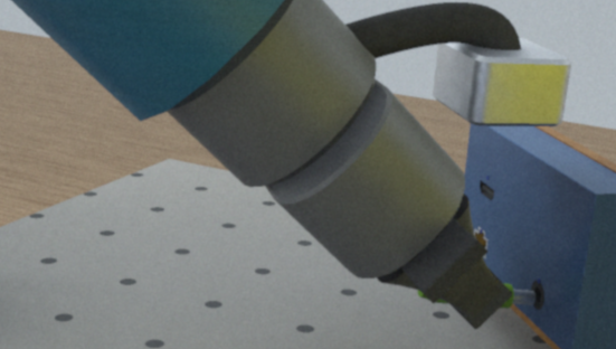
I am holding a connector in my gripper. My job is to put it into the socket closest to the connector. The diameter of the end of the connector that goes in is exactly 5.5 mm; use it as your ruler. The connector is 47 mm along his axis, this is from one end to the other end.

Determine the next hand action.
Tilt the connector's rear end 7 deg down in the image and 3 deg away from the camera, pivoting on its tip. Shift the connector 1.1 mm up in the image and 2.6 mm toward the camera. Then push it straight in.

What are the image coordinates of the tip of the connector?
x=533, y=298

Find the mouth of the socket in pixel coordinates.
x=537, y=295

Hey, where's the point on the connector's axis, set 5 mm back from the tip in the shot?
x=522, y=297

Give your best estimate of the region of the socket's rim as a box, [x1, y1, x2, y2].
[533, 287, 541, 302]

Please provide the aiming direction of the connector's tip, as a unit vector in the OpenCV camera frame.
[0.94, 0.10, 0.32]

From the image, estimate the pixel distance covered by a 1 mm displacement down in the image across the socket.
2.6

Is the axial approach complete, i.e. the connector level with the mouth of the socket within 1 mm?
yes

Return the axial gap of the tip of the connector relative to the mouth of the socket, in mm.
0.4 mm
